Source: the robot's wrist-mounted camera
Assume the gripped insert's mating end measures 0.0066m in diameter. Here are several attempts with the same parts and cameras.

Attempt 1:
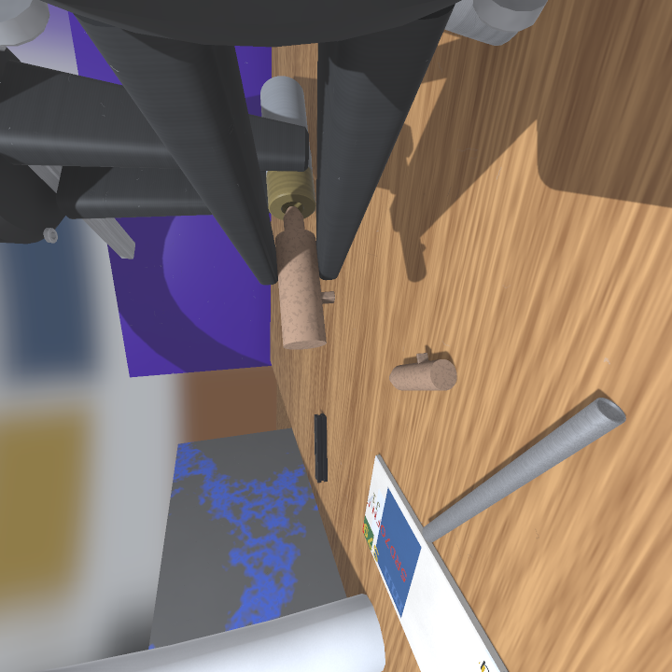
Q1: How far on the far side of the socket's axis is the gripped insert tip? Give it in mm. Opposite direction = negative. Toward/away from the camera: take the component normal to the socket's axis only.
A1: 0
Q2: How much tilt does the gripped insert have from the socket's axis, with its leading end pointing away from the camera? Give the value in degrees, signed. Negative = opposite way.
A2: 0
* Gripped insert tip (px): (292, 209)
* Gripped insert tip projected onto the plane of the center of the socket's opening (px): (292, 208)

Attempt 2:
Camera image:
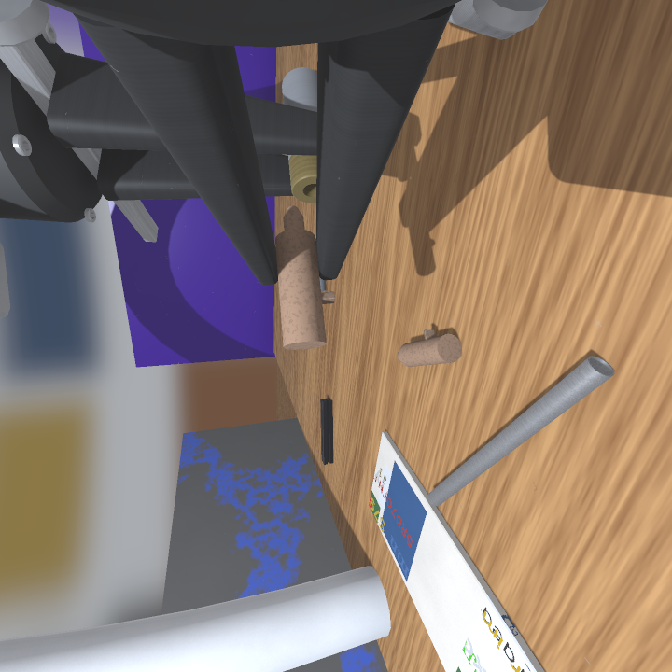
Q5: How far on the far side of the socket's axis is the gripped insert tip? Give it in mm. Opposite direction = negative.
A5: -7
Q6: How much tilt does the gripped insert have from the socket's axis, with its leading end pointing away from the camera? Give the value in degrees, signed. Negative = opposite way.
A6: 0
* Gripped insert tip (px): (292, 208)
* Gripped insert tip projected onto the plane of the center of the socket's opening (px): (289, 178)

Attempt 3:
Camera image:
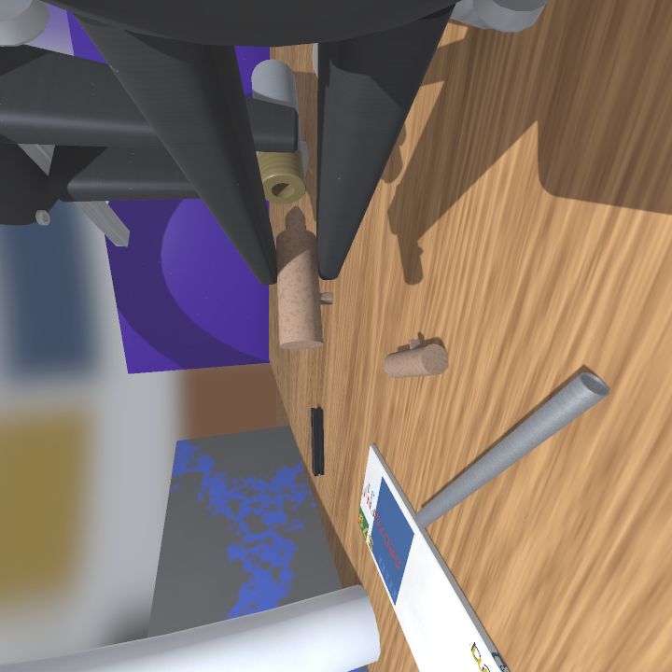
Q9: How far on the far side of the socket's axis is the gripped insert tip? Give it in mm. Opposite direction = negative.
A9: 1
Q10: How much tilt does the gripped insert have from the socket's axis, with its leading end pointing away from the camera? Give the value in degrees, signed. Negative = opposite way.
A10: 0
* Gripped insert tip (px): (294, 209)
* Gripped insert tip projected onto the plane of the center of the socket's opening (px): (293, 191)
